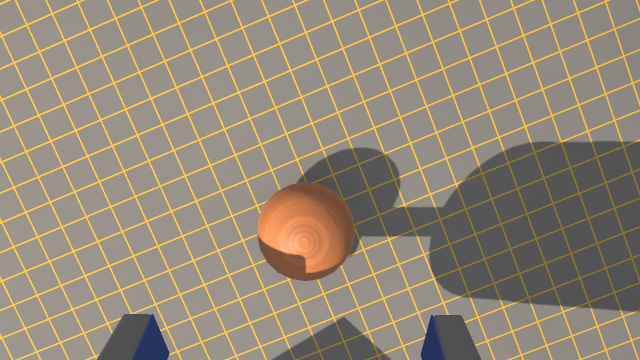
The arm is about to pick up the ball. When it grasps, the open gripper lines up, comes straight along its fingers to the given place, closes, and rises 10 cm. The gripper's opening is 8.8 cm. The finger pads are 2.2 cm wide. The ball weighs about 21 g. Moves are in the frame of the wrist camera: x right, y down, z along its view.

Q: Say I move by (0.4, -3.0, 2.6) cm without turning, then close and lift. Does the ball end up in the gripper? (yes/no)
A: yes
